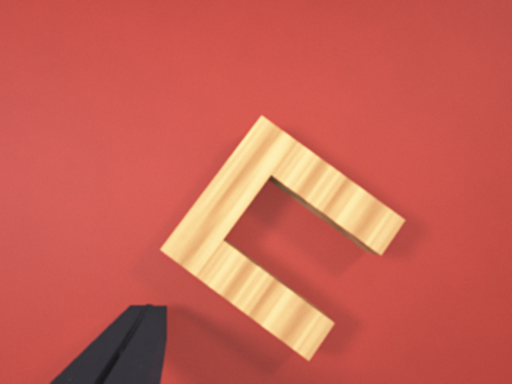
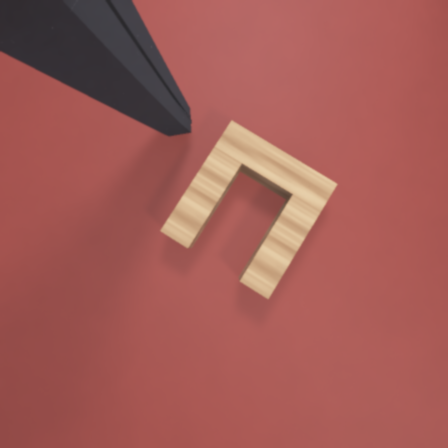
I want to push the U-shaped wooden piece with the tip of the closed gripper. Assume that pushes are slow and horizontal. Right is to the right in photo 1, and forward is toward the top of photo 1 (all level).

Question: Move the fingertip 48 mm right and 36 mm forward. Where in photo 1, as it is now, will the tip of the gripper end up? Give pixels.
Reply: (250, 244)

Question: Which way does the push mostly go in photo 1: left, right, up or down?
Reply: right

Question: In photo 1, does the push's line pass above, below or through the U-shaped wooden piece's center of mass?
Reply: Through it

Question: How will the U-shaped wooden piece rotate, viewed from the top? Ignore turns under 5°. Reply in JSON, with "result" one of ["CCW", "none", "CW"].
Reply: {"result": "none"}
